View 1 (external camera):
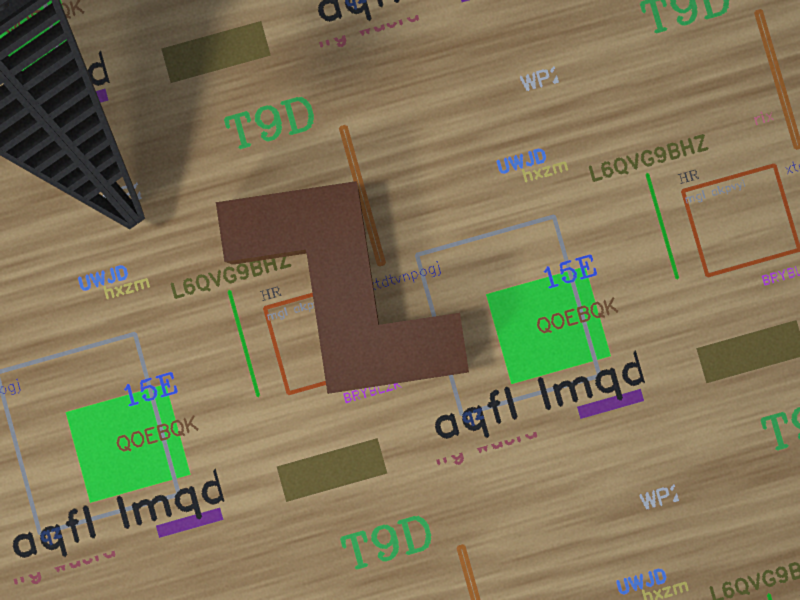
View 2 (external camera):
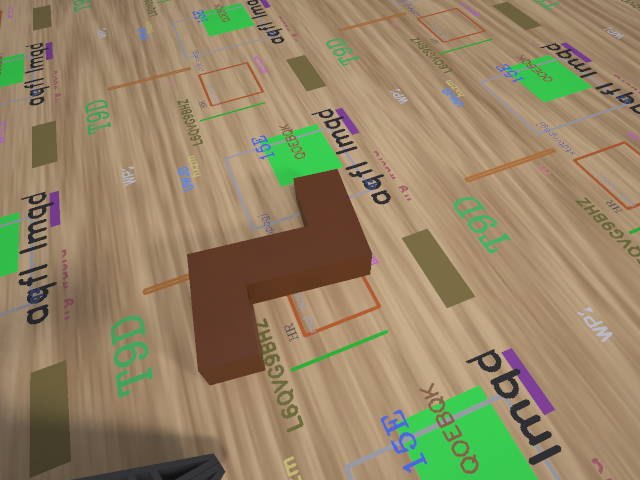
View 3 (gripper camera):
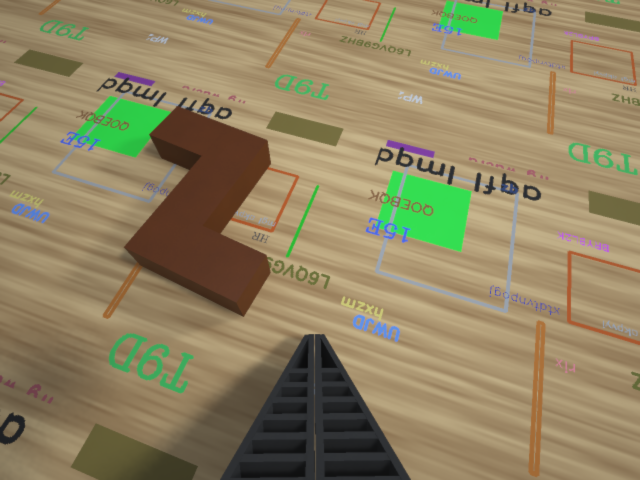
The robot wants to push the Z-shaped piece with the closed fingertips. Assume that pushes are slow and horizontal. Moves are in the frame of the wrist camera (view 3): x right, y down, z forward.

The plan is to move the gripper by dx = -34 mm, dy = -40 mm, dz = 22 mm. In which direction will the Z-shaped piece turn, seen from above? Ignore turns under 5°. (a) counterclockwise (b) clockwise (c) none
c

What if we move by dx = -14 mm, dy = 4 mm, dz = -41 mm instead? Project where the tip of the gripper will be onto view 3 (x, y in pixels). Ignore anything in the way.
(271, 395)

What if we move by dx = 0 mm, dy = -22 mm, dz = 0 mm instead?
(314, 299)

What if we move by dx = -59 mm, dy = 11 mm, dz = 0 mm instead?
(182, 373)
